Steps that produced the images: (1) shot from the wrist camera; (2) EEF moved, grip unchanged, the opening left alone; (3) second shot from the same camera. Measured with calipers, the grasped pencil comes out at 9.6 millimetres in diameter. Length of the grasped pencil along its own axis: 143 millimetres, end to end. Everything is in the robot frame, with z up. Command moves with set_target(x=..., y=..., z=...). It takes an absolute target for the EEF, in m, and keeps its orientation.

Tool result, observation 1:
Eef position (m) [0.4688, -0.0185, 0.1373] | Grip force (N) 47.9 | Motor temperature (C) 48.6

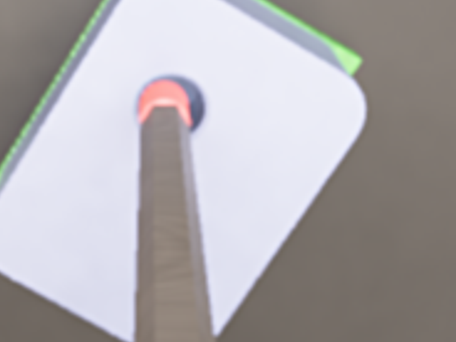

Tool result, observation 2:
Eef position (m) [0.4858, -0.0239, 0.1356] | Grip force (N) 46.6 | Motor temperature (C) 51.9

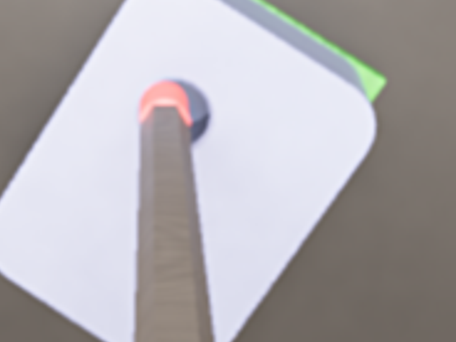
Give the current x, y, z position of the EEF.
[0.4858, -0.0239, 0.1356]
